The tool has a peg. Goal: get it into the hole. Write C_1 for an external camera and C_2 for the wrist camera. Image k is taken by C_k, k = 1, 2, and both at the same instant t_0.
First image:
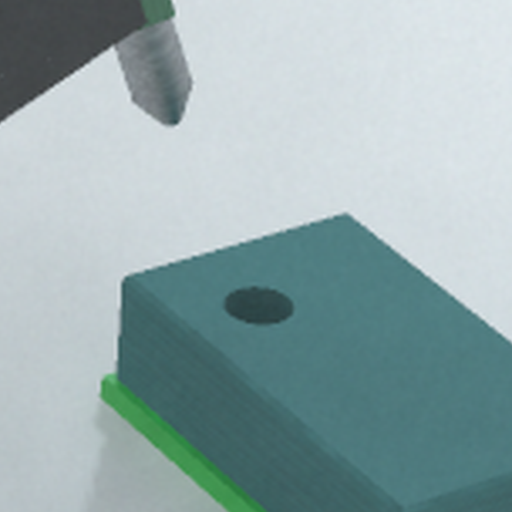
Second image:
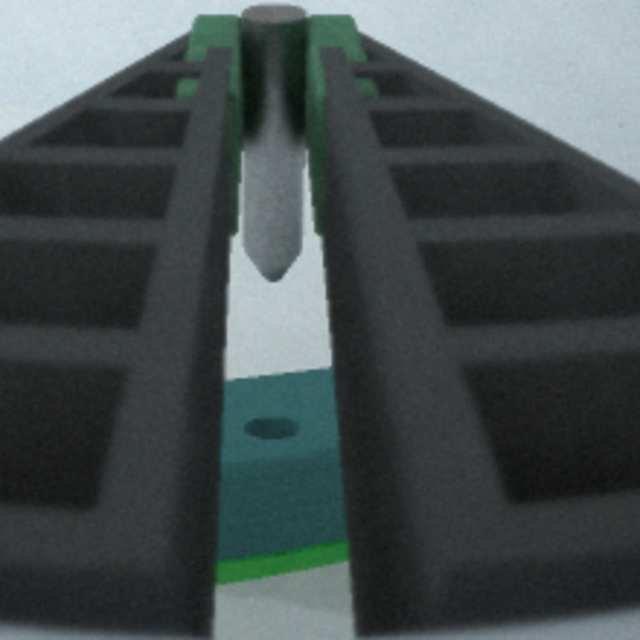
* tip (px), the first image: [172, 120]
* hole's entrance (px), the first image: [258, 305]
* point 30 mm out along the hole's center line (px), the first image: [273, 135]
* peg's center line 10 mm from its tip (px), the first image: [154, 66]
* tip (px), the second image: [273, 276]
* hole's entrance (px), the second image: [273, 427]
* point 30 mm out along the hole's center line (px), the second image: [273, 275]
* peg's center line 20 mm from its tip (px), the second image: [273, 167]
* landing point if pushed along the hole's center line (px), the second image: [272, 462]
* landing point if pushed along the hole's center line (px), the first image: [158, 312]

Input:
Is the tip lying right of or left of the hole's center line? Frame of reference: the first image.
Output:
left

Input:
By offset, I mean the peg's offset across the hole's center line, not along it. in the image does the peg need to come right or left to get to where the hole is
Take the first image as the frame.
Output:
right

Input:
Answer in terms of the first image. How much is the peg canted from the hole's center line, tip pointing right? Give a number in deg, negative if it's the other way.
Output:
19

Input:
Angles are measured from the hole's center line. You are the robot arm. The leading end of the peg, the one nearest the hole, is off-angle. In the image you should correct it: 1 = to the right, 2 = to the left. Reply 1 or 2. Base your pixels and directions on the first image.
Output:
2

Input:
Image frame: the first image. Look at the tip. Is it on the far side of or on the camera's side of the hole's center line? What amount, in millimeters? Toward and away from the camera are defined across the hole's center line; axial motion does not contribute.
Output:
4.2 mm to the camera's side

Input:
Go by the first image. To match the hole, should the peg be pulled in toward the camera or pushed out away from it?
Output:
Pushed out

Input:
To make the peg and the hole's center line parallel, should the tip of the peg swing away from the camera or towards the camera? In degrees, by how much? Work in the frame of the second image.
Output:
19° towards

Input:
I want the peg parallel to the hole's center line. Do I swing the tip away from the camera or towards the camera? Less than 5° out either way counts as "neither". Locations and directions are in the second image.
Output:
towards
